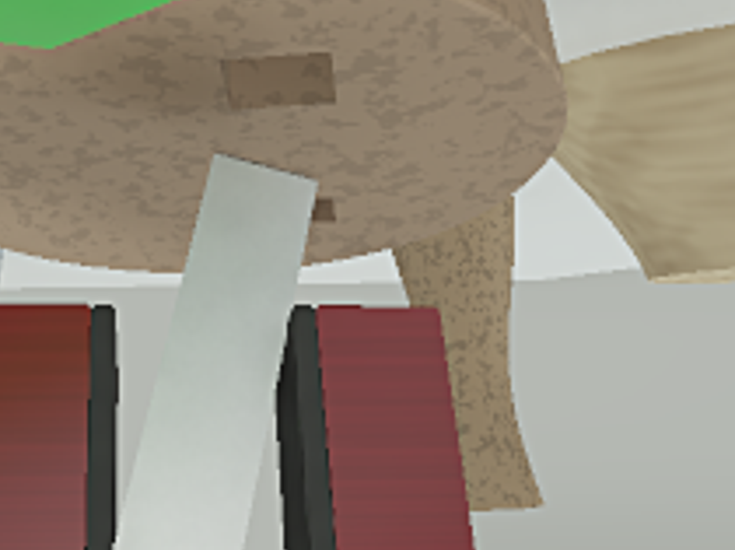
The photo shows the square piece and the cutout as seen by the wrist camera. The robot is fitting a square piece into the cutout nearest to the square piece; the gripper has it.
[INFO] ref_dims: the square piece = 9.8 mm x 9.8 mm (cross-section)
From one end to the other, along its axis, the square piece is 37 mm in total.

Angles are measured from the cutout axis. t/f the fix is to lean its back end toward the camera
true
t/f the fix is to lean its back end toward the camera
true
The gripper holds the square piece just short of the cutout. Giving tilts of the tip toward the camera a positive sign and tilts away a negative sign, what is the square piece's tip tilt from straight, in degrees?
+3°
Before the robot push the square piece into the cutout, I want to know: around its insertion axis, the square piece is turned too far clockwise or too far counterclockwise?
Too far clockwise
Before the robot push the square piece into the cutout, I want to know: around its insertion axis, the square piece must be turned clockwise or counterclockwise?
Counterclockwise
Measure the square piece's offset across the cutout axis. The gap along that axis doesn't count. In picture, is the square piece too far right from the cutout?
No
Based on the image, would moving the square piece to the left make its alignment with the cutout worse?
Yes
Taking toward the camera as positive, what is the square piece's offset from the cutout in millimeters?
-7 mm
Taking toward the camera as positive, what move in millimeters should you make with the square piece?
7 mm
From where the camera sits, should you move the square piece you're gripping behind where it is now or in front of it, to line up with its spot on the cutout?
In front
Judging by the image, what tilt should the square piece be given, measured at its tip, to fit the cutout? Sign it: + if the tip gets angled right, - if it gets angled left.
-16°
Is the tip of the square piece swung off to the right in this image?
Yes.
